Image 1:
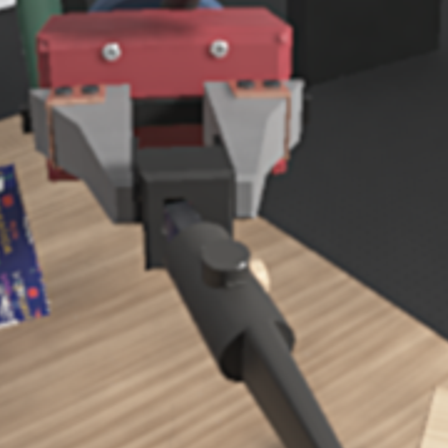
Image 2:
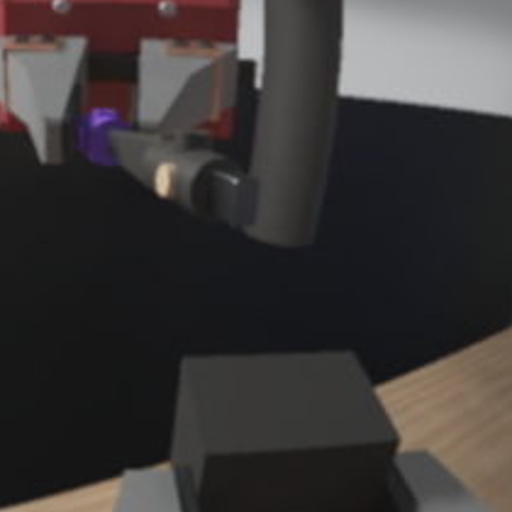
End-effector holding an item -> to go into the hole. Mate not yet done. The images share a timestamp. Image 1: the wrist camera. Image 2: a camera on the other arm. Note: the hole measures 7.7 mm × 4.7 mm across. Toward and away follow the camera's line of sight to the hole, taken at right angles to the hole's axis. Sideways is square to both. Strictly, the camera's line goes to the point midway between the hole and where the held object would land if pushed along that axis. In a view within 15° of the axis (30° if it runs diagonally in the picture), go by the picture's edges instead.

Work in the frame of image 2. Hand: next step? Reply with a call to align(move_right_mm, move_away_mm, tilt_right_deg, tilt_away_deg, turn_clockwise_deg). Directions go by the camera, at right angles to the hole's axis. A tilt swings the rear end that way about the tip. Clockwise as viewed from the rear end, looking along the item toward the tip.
align(-8.0, 11.3, 17, 0, 4)
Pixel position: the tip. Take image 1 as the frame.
[177, 220]
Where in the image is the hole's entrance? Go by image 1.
[174, 216]
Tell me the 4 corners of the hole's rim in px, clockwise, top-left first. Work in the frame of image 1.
[162, 199], [185, 198], [186, 232], [163, 233]
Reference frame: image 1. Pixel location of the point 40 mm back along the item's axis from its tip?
[290, 408]
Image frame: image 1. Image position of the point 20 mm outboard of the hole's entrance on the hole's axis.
[182, 263]
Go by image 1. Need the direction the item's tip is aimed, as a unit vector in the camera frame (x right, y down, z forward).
[-0.35, -0.60, 0.72]
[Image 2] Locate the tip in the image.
[246, 203]
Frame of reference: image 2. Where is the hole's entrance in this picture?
[278, 411]
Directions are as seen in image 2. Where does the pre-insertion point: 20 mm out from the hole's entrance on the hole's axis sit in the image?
[243, 321]
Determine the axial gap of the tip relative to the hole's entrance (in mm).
31 mm
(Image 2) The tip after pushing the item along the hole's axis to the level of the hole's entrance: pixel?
[311, 313]
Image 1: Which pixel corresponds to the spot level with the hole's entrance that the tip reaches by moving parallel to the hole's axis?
[166, 154]
